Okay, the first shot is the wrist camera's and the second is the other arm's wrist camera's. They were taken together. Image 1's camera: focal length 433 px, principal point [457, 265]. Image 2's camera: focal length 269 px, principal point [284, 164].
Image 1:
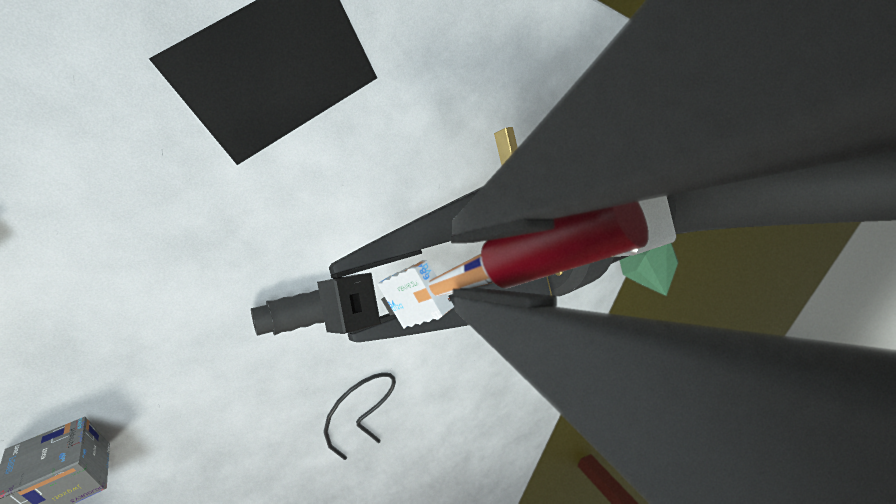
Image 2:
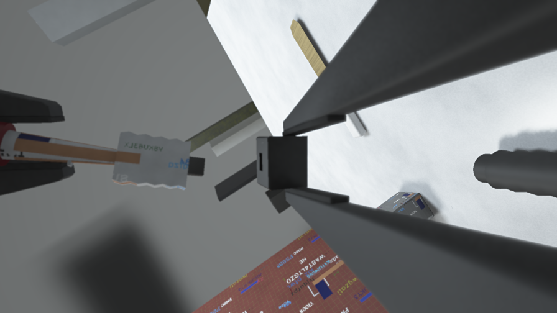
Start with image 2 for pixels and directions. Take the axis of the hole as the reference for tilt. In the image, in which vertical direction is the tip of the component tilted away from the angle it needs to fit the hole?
Down
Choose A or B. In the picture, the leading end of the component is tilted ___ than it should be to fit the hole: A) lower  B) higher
A
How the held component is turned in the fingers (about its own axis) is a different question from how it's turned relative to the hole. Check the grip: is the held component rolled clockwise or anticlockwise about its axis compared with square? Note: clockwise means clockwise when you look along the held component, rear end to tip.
Anticlockwise
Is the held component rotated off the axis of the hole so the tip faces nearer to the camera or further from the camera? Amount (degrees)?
1.7° further
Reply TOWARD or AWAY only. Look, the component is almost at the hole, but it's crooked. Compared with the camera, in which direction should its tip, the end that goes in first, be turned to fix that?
TOWARD
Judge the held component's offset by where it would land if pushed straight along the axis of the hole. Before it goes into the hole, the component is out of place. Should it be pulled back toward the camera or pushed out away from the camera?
Pushed out
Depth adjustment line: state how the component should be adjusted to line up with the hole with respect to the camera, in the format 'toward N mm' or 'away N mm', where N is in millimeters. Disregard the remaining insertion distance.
away 0.8 mm
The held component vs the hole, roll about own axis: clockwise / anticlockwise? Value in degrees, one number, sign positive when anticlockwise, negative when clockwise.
+17.6
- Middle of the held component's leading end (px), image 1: [388, 305]
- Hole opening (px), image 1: [355, 303]
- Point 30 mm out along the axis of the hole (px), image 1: [398, 302]
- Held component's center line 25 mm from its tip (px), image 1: [430, 289]
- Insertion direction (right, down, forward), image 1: [-0.63, 0.08, 0.77]
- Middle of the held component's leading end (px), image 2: [203, 167]
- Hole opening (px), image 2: [260, 161]
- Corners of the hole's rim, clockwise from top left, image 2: [259, 152], [262, 153], [262, 171], [259, 170]
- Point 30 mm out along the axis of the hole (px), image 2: [179, 165]
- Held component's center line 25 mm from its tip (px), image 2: [124, 158]
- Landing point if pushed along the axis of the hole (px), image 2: [261, 164]
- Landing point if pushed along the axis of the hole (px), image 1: [358, 305]
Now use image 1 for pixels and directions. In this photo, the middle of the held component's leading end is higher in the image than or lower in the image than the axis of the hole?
Lower
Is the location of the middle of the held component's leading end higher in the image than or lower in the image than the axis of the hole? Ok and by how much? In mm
0.8 mm lower
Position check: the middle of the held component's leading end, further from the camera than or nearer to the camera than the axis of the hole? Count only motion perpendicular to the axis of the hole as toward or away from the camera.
Further
